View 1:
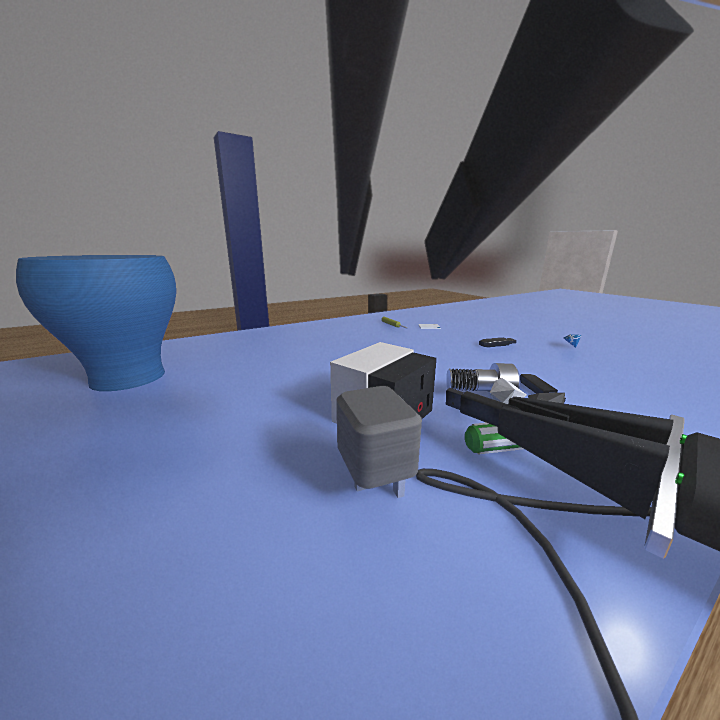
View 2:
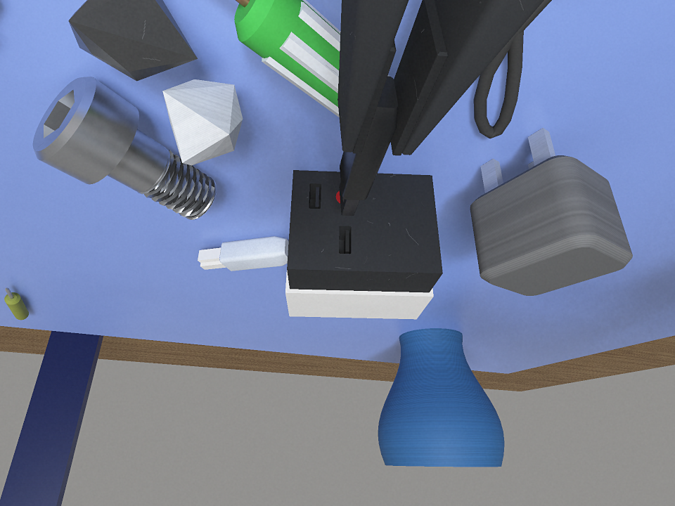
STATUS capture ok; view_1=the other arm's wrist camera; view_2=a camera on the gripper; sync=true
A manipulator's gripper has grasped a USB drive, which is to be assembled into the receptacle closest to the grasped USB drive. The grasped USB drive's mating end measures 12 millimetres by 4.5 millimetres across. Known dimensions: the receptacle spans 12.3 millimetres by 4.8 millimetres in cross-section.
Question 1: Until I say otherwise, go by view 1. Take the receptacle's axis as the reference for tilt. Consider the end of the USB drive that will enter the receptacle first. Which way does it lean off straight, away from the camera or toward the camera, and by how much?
Away from the camera, 6°

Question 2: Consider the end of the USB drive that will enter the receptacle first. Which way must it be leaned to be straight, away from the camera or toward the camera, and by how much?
Toward the camera, 6°

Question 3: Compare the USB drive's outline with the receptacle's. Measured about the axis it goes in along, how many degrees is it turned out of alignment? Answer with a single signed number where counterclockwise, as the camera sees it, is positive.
+5 degrees

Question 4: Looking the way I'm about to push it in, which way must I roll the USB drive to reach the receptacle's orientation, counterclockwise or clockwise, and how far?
Clockwise, 5°.

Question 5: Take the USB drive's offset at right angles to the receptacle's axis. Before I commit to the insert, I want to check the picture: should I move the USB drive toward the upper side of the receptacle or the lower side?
Move it toward the upper side in the picture.

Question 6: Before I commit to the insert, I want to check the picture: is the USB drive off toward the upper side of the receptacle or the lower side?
It's off toward the lower side in the picture.

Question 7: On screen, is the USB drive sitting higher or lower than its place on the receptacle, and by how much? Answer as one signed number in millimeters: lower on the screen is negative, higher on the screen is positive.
-4 mm

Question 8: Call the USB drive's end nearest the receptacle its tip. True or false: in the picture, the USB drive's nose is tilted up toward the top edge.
True

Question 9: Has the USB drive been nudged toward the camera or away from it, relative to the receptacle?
Away from it
